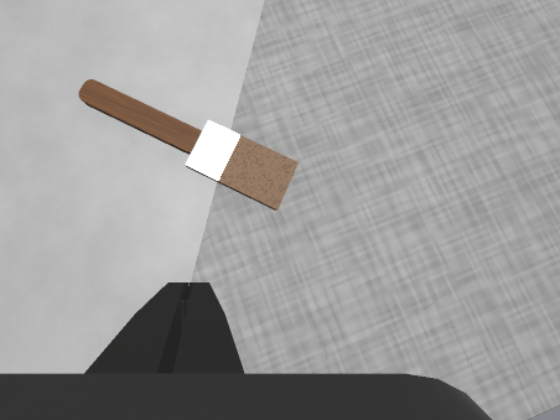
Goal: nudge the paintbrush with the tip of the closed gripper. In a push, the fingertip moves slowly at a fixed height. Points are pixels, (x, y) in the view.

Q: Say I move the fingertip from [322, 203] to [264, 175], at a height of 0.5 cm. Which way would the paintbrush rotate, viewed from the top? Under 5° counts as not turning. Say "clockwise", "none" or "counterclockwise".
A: none

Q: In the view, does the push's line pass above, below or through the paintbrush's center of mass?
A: Through it

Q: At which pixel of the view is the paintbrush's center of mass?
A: [197, 143]

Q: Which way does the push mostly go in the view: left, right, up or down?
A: left
